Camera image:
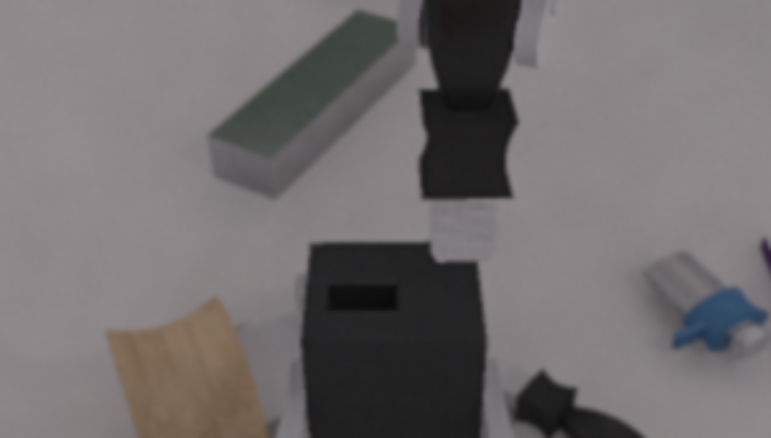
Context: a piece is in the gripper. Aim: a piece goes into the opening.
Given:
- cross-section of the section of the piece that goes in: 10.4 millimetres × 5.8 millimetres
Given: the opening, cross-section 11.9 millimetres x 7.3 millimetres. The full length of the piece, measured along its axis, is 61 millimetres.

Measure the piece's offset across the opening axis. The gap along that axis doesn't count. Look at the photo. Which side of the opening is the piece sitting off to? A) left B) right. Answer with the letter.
B

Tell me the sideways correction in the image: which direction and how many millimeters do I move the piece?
Left, 17 mm

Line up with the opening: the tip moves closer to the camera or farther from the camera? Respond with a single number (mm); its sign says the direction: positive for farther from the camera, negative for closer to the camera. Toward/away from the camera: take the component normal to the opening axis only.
-2

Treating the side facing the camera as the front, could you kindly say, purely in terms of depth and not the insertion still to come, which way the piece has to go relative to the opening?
Toward the front

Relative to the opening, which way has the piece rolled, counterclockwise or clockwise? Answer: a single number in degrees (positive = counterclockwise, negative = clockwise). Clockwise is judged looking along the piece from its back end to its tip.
0.8

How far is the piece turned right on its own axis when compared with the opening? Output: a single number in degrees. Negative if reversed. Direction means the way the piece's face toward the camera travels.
0.8

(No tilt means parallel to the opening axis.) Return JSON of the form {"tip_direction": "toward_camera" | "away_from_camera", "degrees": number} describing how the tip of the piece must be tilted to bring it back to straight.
{"tip_direction": "away_from_camera", "degrees": 4.6}

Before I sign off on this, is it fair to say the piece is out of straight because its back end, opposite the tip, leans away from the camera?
Yes

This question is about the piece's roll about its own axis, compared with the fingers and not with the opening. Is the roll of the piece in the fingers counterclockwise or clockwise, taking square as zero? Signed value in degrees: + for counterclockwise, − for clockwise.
23.0

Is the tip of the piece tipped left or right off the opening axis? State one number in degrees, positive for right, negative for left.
-0.2
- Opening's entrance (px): [362, 296]
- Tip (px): [461, 253]
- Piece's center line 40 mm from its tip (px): [470, 24]
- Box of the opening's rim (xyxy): [327, 282, 397, 310]
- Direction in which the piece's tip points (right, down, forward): [0.01, 0.83, 0.56]
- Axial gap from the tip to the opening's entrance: 8 mm
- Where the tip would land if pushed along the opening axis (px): [459, 290]
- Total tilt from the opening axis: 4.6°
